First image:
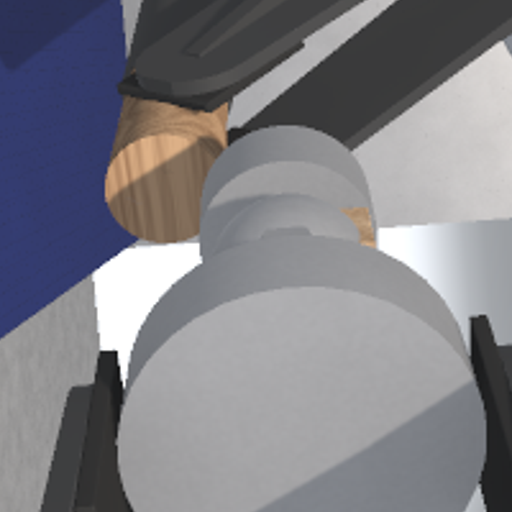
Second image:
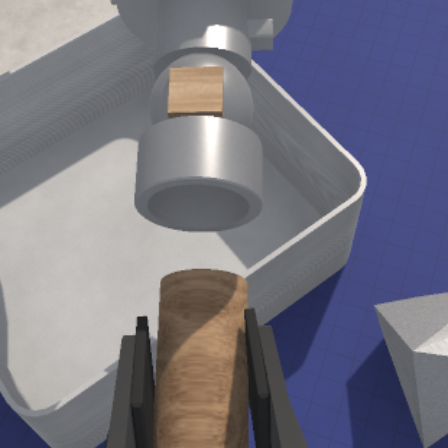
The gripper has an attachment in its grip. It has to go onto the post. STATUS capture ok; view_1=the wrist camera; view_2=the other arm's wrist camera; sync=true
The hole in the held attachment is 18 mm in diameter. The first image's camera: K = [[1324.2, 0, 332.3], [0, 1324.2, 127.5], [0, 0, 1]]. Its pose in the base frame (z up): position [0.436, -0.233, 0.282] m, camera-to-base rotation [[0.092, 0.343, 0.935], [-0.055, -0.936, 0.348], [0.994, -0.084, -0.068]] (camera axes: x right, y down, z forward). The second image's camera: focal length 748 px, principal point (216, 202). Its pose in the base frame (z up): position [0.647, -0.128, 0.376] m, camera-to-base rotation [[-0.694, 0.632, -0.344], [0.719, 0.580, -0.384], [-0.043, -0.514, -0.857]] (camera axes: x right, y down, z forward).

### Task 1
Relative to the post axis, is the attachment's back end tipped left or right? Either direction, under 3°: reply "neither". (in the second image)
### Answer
neither

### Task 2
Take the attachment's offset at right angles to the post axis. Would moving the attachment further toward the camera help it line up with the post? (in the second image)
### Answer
No

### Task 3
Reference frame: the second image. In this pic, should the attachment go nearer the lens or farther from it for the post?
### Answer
Farther
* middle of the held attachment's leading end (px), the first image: (285, 202)
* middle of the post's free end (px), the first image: (165, 190)
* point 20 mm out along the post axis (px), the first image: (156, 256)
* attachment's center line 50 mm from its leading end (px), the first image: (301, 418)
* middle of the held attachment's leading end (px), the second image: (198, 207)
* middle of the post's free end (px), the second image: (204, 284)
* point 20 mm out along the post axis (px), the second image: (206, 190)
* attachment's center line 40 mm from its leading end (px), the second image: (203, 25)
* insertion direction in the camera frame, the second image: [-0.02, 0.90, -0.43]
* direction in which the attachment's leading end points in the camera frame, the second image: [-0.02, 0.90, -0.43]
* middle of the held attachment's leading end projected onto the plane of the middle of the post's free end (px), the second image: (197, 251)
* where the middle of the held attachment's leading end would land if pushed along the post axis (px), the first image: (284, 176)
